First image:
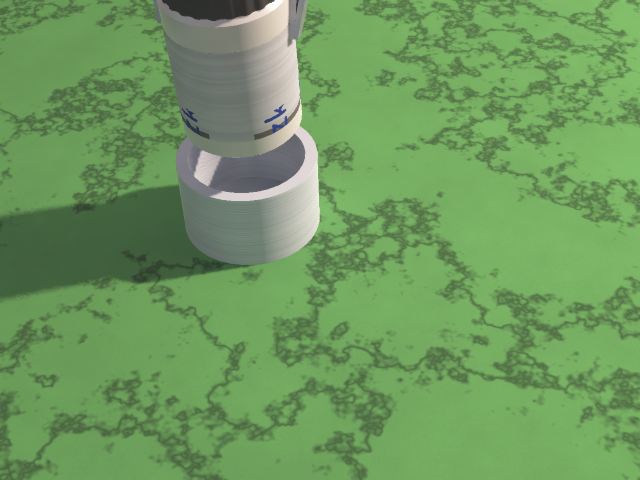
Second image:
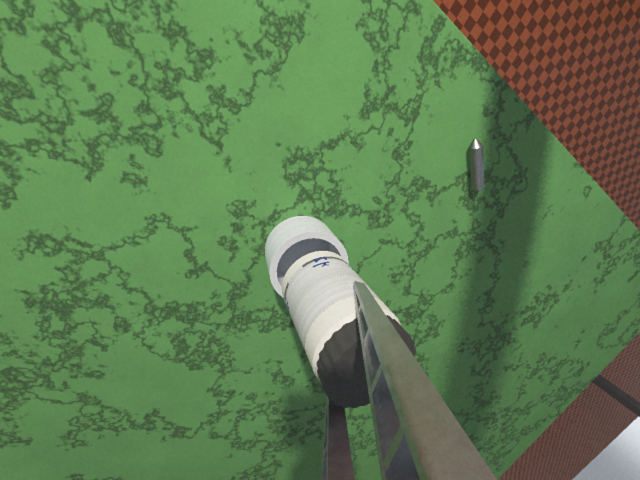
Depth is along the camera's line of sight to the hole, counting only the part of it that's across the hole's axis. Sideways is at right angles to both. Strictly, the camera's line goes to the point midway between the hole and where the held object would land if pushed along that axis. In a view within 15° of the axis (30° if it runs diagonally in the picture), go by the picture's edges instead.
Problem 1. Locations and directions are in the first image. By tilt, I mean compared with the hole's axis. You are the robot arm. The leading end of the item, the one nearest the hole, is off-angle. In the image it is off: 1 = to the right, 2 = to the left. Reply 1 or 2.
1
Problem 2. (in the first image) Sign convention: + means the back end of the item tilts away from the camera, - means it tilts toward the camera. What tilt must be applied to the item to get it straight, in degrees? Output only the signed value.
+4.6
